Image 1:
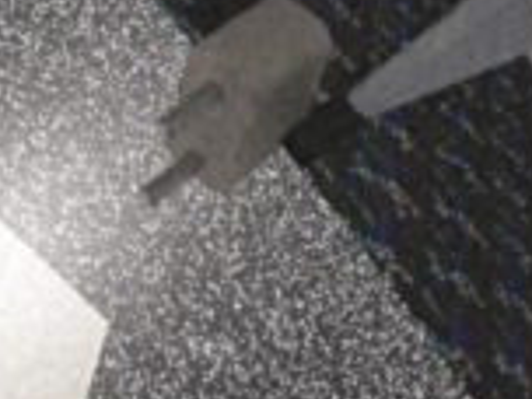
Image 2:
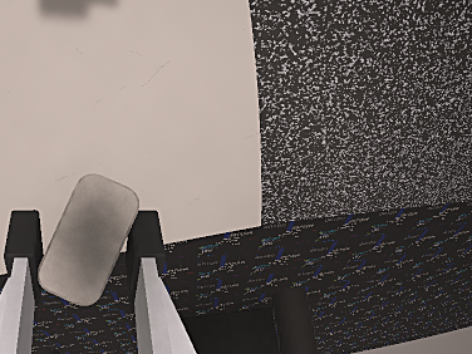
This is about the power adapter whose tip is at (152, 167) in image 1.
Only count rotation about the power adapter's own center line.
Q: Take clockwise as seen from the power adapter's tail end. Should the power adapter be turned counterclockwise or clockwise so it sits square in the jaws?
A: Counterclockwise
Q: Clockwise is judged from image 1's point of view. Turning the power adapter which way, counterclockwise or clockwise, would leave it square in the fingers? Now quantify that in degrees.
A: Clockwise, 24 degrees
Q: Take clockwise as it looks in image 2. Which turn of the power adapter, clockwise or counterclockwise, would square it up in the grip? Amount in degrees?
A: Counterclockwise, 24 degrees
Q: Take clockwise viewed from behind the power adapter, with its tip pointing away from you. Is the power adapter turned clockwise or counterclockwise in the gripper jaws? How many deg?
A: Clockwise, 24 degrees
